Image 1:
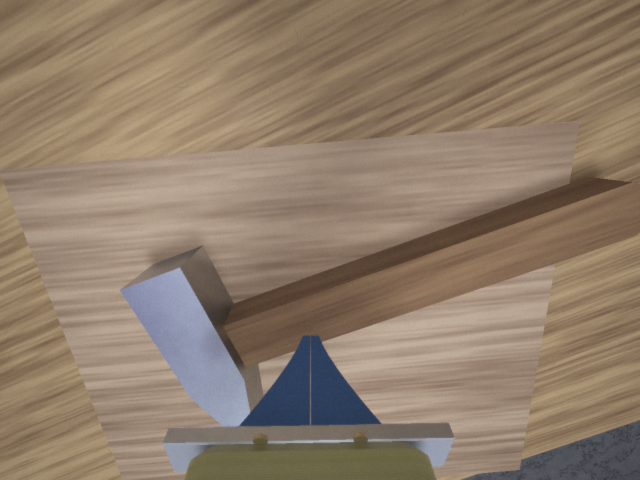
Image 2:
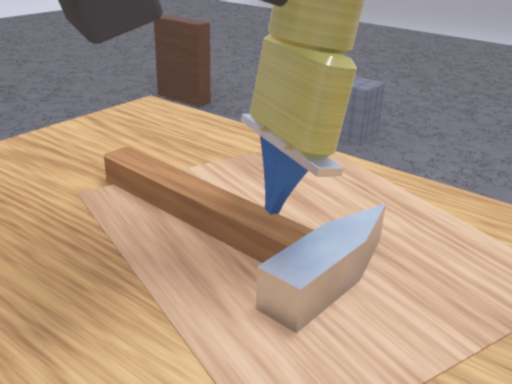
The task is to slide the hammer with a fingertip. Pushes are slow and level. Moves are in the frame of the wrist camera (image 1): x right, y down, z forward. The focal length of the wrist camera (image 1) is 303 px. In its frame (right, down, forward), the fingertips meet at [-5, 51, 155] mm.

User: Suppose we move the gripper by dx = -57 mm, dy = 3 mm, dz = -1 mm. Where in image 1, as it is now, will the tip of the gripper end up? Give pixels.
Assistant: [199, 345]

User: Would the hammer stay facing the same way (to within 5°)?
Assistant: Yes

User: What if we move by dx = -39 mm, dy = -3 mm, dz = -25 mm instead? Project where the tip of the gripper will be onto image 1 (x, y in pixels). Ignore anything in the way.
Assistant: [218, 352]

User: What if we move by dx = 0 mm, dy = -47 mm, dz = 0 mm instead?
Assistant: [310, 248]
